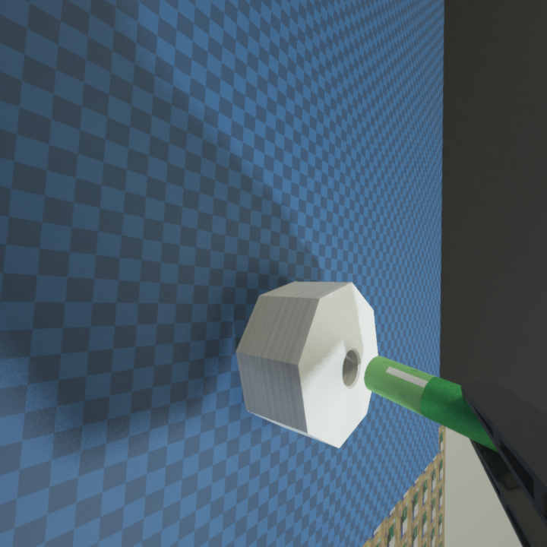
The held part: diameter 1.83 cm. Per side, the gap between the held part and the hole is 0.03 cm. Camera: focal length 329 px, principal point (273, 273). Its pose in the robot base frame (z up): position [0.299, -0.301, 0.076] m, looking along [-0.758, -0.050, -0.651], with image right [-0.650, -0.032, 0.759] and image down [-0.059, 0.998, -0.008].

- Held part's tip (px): (374, 372)
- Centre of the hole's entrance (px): (351, 368)
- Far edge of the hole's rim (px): (359, 370)
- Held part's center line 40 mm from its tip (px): (454, 406)
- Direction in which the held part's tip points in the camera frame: [-0.59, -0.12, 0.80]
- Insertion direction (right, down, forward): [-0.76, 0.01, 0.65]
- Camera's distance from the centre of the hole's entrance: 18.6 cm
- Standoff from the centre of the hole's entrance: 10.6 mm
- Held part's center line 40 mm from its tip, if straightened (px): (462, 390)
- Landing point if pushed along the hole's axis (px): (355, 369)
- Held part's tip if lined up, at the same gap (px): (370, 372)
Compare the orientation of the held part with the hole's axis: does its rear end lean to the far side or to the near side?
Near side
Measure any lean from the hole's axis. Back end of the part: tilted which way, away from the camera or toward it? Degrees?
Toward the camera, 10.0°
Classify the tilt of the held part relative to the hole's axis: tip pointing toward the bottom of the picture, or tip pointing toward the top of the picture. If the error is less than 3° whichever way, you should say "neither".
Up
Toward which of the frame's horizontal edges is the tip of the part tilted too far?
Toward the top edge
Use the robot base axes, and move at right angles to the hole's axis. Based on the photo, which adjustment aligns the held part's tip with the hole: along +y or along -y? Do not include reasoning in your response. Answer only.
-y
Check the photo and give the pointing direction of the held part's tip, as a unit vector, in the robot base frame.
[-0.21, -0.14, -0.97]
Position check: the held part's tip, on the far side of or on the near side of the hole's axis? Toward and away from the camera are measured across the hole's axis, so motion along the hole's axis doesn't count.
Far side
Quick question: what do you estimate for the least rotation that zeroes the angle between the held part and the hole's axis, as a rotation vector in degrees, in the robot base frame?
[8, -12, 0]
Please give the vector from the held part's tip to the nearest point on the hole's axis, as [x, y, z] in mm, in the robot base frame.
[4.7, -1.1, 0.0]
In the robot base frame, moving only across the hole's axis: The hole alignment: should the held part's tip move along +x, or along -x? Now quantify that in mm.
+x, 4.7 mm
